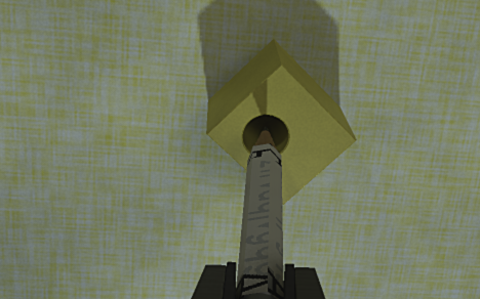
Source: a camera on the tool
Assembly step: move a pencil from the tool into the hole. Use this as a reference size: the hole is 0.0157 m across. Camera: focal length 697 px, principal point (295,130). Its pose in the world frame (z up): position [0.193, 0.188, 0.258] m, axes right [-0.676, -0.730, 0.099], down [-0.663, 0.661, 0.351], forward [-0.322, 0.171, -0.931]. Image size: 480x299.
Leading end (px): (265,128)
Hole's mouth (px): (265,136)
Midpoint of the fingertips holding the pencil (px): (259,290)
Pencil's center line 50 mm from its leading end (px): (262,199)
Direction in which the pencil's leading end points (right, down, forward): [-0.02, -0.39, 0.92]
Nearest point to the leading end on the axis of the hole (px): (266,139)
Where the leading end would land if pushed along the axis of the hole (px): (265,125)
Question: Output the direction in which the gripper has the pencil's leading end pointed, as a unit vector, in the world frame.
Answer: [-0.02, -0.08, -1.00]
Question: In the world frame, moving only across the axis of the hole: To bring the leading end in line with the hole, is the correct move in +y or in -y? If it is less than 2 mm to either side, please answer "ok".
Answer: +y
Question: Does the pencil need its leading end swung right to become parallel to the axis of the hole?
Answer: No
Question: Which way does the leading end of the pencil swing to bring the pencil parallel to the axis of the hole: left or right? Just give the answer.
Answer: Left
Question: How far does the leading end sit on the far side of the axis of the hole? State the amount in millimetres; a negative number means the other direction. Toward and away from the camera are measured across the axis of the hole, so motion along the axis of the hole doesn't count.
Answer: -4.1
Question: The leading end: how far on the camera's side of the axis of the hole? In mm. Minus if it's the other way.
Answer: +4.1
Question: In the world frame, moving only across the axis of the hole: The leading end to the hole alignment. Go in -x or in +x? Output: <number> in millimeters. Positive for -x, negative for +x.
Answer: +3.1
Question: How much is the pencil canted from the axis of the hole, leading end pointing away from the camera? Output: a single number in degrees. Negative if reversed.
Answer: -2
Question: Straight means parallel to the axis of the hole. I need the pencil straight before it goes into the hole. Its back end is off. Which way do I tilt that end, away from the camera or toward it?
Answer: Toward the camera.
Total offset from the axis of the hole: 4.1 mm
